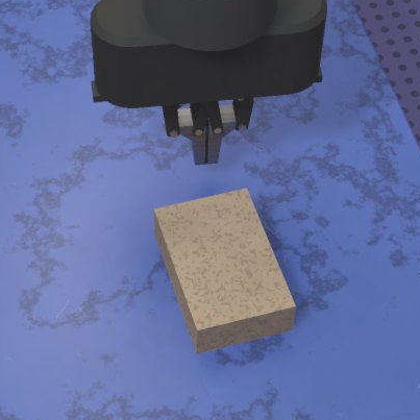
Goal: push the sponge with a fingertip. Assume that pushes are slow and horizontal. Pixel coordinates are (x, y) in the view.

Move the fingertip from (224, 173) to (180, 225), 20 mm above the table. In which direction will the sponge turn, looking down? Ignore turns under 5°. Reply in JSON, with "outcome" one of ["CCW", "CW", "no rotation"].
{"outcome": "CCW"}
